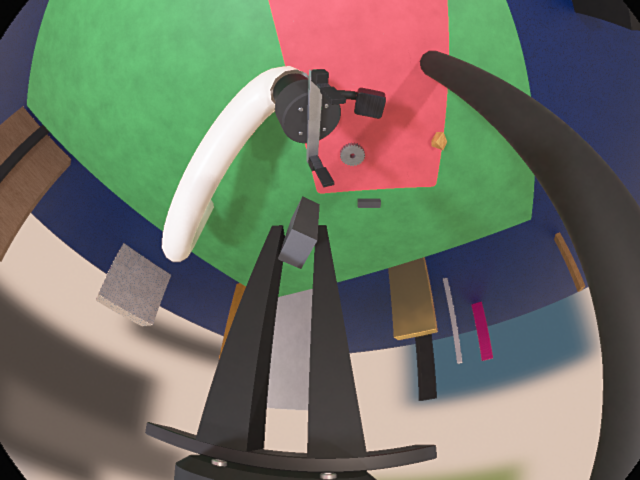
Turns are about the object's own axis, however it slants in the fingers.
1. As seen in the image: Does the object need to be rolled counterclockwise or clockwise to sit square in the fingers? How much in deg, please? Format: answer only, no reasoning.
counterclockwise, 27°

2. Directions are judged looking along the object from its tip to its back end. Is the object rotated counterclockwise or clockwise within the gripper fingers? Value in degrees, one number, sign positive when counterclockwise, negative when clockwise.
27
